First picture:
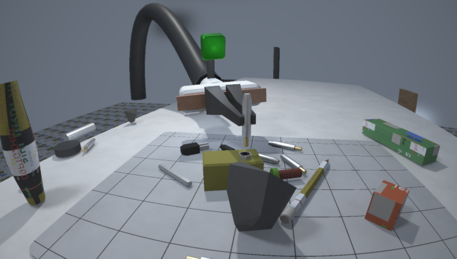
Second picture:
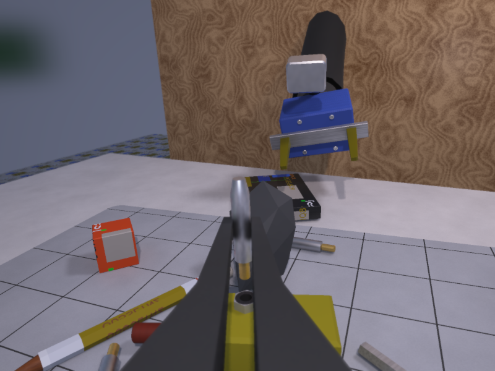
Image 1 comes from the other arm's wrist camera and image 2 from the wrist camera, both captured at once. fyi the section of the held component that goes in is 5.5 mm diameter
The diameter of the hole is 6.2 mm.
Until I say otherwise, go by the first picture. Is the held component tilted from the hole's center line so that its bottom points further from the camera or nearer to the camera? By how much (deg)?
0°
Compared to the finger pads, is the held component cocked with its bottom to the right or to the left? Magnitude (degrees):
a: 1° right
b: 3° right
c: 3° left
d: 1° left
c
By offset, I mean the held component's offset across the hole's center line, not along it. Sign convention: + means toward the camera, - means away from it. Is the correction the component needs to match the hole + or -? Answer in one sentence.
The correction is -.
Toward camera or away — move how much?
2.9 mm away from the camera.
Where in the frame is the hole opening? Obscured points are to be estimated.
(245, 153)
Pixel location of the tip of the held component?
(246, 146)
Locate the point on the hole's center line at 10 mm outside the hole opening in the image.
(245, 144)
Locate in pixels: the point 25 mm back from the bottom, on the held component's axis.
(246, 122)
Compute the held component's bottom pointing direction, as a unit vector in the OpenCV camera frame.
[0.00, 0.95, 0.30]
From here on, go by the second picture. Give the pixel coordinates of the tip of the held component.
(245, 277)
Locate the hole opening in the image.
(245, 297)
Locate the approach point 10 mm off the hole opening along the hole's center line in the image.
(244, 280)
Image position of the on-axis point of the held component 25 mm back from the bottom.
(242, 233)
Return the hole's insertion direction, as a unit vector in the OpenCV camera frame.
[0.05, 0.95, 0.32]
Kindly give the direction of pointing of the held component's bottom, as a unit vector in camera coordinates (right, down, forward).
[0.05, 0.95, 0.32]
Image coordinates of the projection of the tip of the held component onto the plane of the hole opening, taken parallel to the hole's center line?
(246, 294)
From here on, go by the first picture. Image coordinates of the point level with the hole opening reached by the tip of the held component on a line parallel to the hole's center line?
(245, 154)
